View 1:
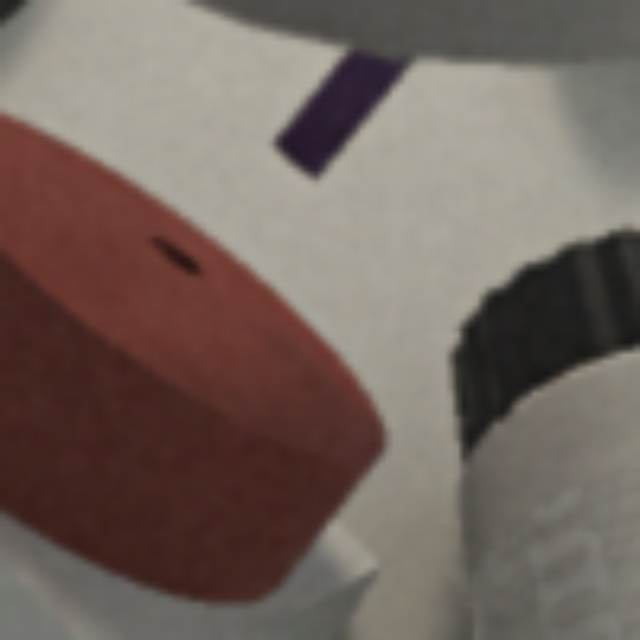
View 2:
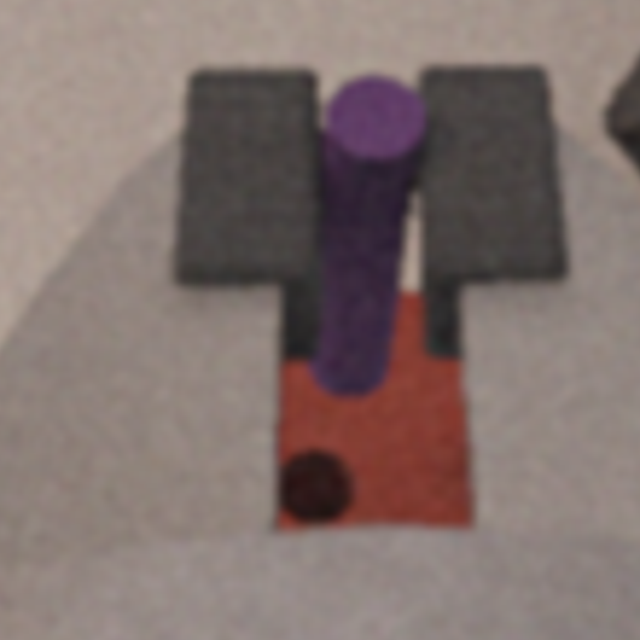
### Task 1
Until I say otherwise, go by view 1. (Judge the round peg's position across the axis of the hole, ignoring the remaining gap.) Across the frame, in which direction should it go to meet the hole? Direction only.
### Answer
left

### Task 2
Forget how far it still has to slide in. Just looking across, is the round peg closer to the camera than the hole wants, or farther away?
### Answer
farther away

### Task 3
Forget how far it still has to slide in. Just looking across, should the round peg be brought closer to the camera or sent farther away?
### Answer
closer
